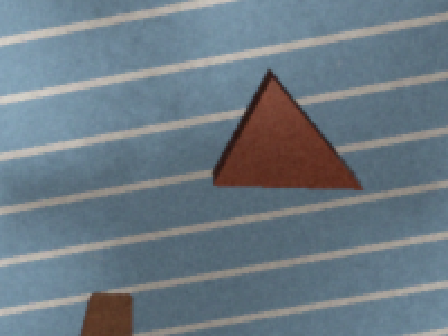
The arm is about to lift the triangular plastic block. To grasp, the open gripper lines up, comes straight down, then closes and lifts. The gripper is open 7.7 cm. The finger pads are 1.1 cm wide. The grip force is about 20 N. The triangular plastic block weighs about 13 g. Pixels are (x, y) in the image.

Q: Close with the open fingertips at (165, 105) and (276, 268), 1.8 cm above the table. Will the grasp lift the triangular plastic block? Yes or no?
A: No
